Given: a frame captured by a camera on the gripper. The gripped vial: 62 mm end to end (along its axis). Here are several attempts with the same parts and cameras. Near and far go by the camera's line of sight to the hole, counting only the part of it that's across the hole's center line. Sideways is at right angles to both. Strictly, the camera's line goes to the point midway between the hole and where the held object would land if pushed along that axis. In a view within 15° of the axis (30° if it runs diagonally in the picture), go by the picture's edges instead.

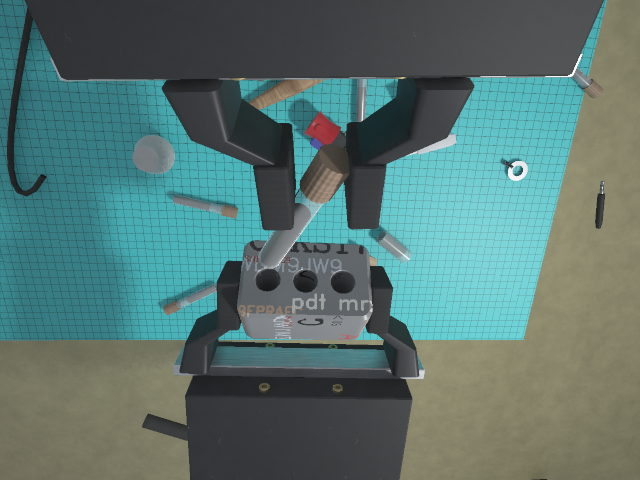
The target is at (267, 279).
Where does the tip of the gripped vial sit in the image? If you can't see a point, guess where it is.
(268, 259)

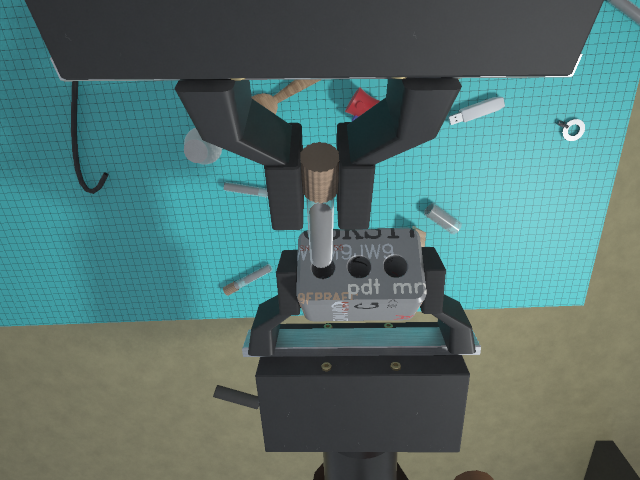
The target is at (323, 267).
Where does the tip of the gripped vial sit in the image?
(321, 258)

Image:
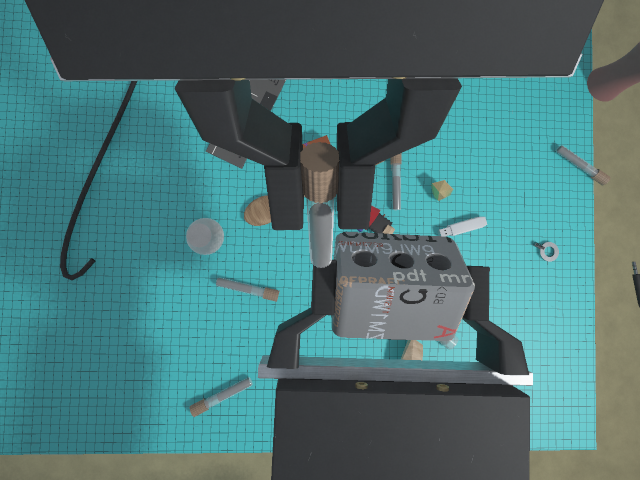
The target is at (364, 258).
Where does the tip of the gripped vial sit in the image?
(321, 258)

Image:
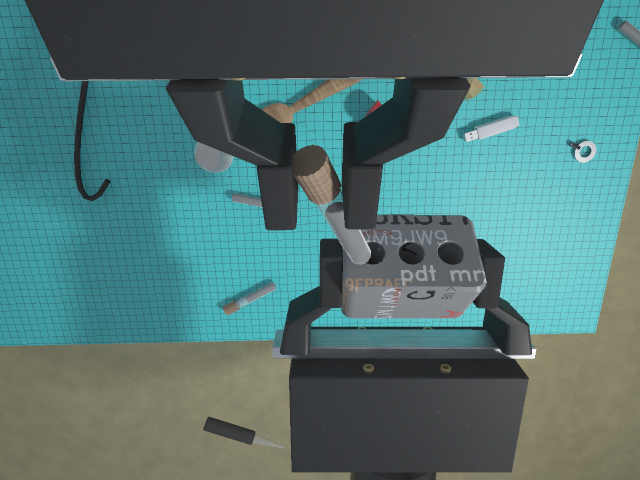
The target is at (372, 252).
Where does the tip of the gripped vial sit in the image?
(360, 255)

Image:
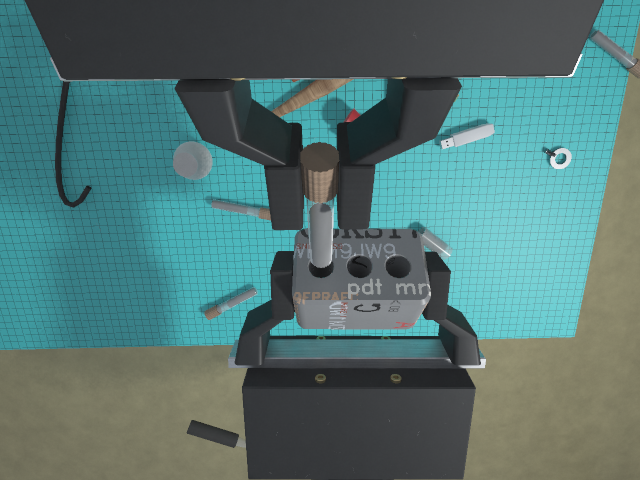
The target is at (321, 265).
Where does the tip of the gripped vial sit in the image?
(321, 258)

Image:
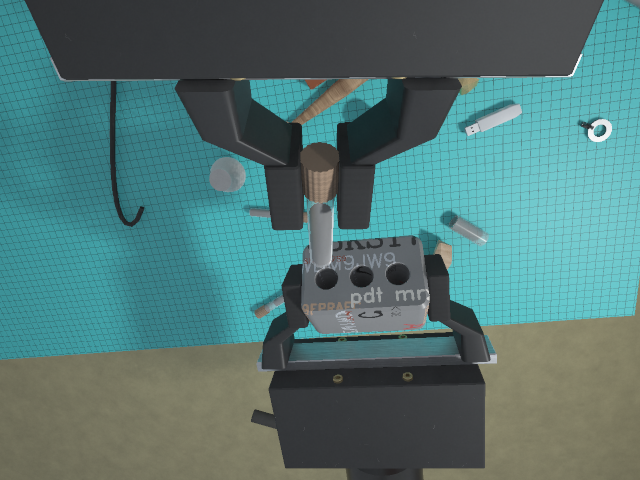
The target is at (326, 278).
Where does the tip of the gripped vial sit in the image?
(321, 258)
